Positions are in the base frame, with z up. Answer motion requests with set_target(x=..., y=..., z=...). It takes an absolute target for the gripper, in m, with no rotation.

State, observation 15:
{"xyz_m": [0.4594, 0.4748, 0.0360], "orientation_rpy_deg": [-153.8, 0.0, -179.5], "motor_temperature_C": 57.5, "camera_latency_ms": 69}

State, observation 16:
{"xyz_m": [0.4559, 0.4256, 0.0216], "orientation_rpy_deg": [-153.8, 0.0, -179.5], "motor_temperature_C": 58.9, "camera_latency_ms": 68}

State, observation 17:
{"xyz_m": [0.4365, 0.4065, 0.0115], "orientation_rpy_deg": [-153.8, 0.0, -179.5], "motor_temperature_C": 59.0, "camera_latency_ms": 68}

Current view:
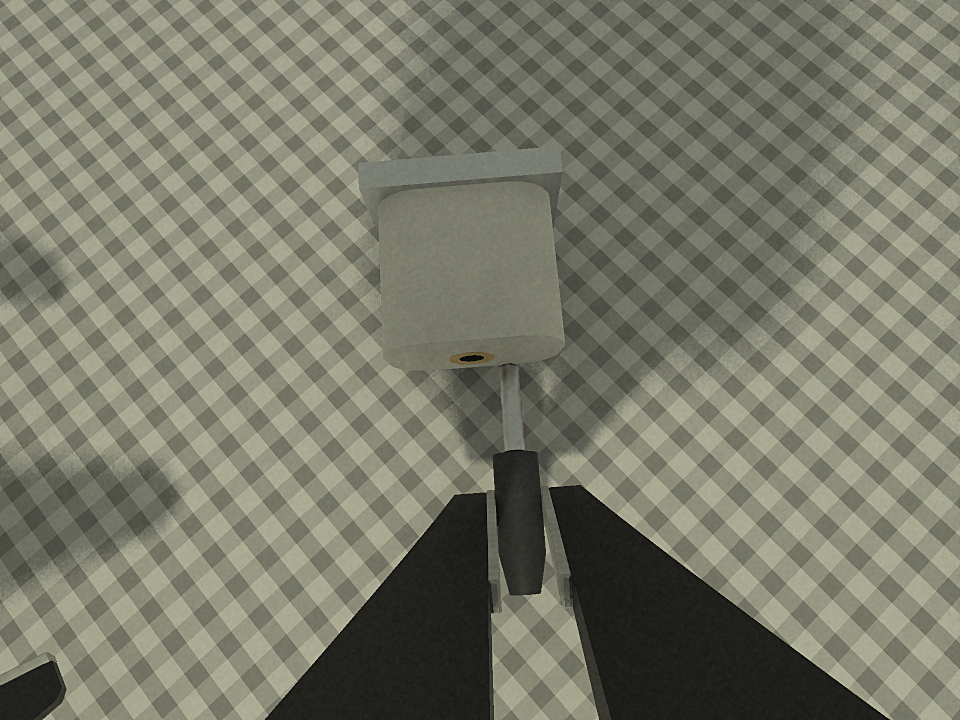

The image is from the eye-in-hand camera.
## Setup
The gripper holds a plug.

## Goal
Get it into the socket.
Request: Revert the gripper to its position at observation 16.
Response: set_target(x=0.4559, y=0.4256, z=0.0216)
